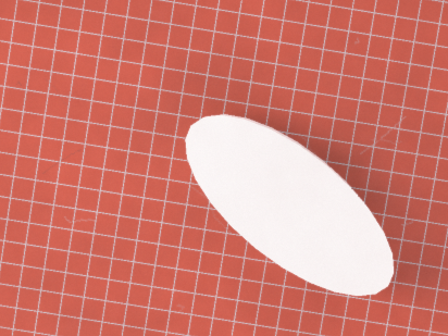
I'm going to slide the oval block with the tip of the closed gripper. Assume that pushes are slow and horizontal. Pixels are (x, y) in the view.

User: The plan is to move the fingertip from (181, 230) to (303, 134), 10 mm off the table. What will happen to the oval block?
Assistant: It slides, and turns clockwise by about 50° (seen from above).
